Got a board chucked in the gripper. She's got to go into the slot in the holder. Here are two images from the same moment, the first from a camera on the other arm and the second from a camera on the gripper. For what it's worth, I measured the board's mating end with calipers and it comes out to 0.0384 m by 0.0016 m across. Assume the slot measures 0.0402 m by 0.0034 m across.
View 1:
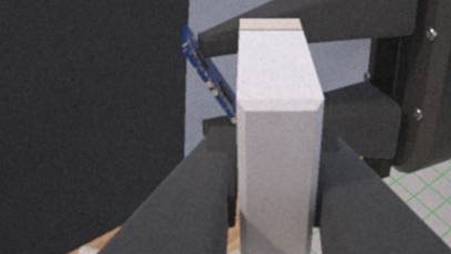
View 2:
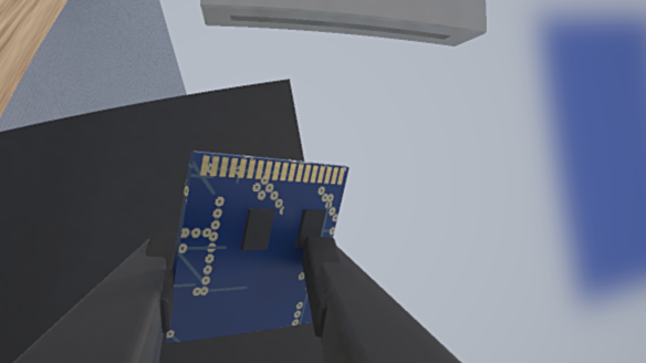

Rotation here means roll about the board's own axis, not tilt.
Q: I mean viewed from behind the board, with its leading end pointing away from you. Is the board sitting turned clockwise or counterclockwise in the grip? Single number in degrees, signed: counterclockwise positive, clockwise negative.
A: -31
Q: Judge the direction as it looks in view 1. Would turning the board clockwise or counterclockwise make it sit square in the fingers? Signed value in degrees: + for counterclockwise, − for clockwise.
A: -31
